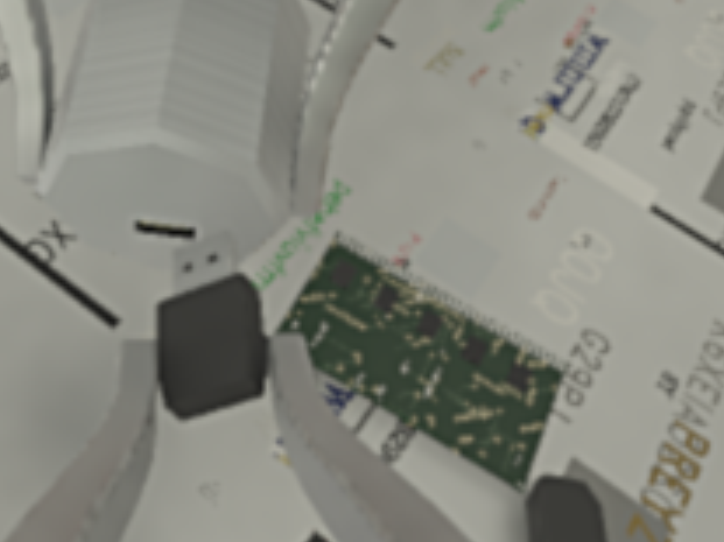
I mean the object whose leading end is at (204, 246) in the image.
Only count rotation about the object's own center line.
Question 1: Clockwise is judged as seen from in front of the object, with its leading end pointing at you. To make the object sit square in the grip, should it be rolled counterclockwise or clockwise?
Counterclockwise
